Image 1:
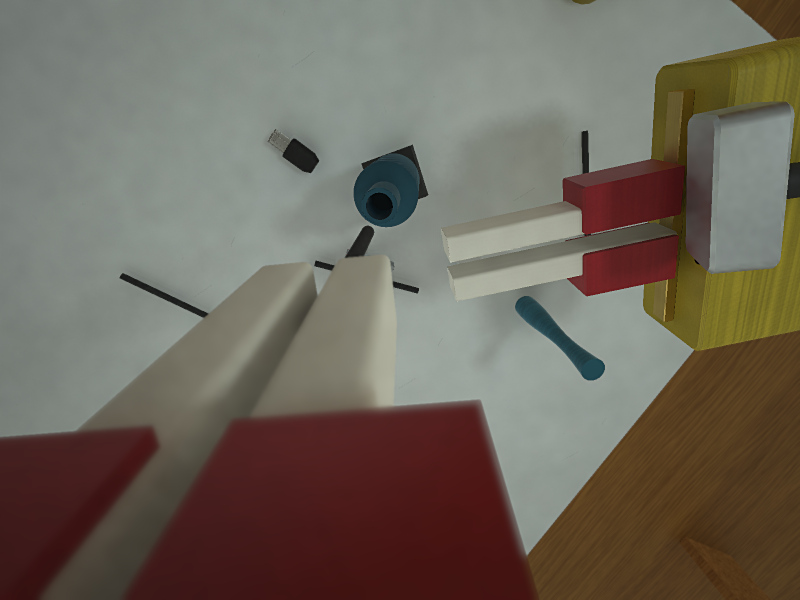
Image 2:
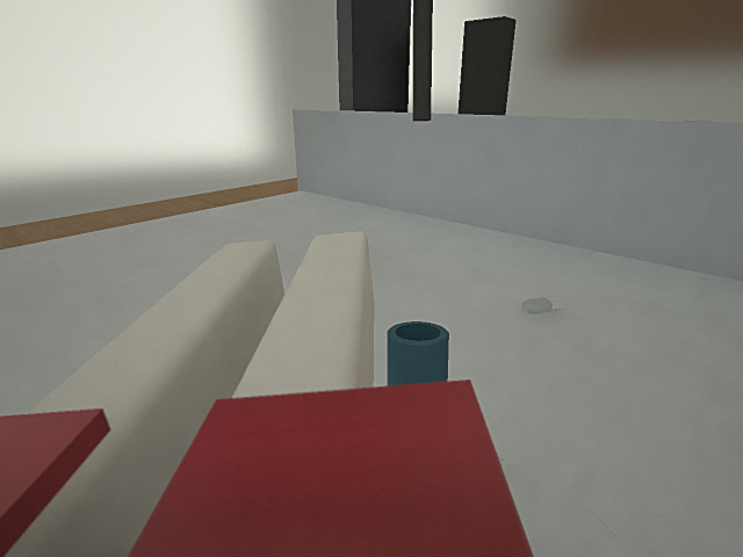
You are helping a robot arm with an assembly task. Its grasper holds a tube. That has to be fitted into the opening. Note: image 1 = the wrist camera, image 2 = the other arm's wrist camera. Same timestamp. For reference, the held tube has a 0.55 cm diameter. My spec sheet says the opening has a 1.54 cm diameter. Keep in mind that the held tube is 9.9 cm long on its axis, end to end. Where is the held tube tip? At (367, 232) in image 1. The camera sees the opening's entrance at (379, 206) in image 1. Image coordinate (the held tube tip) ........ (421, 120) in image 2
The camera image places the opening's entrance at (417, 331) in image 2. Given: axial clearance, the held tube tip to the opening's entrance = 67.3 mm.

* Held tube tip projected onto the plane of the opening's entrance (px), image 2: (419, 333)
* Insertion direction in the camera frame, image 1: [0.05, -0.38, 0.93]
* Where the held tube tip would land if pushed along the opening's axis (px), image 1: (382, 205)
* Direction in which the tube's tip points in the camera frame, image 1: [0.05, -0.38, 0.93]
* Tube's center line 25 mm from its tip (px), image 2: (422, 25)
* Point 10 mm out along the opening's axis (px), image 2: (418, 303)
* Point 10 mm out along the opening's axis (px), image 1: (377, 209)

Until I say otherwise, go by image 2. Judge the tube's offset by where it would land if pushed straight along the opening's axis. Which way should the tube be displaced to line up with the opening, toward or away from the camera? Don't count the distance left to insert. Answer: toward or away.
away

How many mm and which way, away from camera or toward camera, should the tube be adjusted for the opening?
1.7 mm away from the camera.
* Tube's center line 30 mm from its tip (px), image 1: (357, 251)
